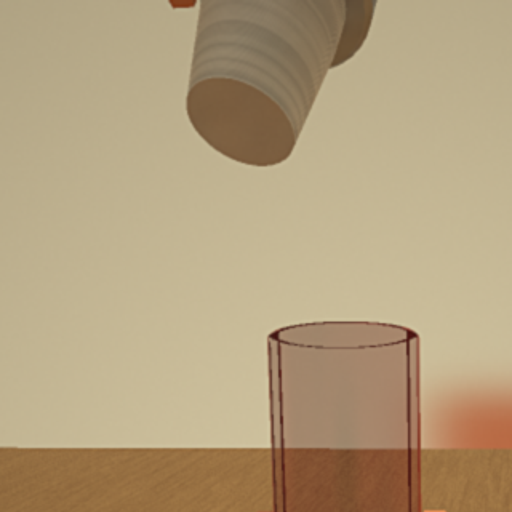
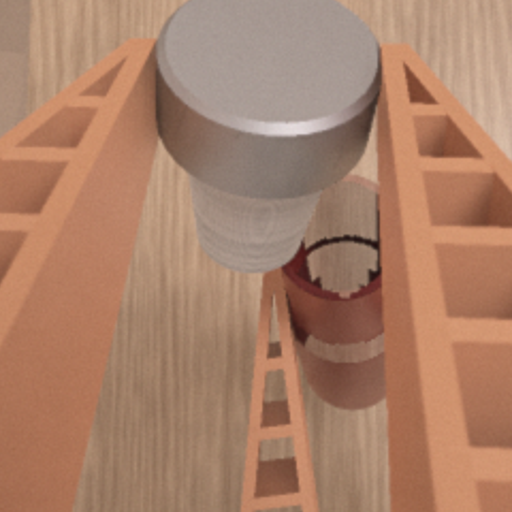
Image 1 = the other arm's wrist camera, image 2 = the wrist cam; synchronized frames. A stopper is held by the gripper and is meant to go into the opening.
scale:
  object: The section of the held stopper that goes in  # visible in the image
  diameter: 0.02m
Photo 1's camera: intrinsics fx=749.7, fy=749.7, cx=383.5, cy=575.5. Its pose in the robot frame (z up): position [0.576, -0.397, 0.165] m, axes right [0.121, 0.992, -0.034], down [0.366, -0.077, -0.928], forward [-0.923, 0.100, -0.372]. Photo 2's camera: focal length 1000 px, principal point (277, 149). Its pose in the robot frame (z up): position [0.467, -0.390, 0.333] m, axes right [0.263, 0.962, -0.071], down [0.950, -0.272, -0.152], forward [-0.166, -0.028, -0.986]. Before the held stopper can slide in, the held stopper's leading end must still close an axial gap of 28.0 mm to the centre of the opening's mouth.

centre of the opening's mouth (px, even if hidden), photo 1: (343, 336)
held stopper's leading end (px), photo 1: (240, 124)
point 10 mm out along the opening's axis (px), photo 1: (342, 268)
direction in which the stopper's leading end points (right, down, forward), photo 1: [-0.21, 0.96, -0.19]
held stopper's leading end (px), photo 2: (249, 230)
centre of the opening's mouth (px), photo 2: (339, 234)
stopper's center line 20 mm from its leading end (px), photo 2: (261, 136)
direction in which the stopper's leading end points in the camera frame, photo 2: [-0.10, 0.68, 0.73]
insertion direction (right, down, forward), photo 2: [0.09, 0.39, 0.92]
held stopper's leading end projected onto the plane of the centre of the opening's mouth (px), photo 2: (267, 281)
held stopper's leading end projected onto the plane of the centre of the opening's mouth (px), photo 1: (249, 329)

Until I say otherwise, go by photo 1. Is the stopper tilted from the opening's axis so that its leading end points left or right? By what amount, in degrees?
15° left

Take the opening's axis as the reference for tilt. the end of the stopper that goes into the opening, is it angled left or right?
left

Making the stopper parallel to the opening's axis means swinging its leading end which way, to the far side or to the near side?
far side

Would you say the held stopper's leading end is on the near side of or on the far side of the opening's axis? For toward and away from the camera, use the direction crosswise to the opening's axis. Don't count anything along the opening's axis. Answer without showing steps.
near side

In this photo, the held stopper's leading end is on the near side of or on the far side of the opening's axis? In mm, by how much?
4.9 mm to the near side

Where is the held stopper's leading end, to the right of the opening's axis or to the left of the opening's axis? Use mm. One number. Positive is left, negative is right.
14.1

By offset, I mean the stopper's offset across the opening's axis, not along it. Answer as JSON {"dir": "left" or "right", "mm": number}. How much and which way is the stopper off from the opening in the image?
{"dir": "left", "mm": 14.1}

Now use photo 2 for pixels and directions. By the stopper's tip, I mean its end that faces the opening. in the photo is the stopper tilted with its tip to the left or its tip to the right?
left

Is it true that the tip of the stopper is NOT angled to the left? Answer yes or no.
no
